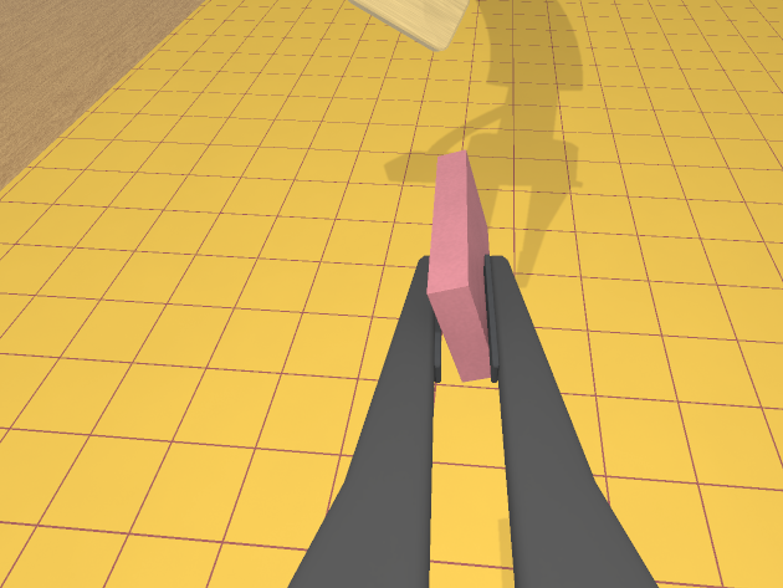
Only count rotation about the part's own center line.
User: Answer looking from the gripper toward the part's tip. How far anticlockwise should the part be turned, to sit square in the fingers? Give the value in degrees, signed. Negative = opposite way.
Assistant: -15.4
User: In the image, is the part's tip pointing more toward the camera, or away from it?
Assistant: Away
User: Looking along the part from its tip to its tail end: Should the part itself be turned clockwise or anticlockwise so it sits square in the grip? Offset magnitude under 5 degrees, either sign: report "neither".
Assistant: Anticlockwise
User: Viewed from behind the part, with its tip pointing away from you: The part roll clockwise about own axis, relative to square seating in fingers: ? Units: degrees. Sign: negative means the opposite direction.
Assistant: -15.4
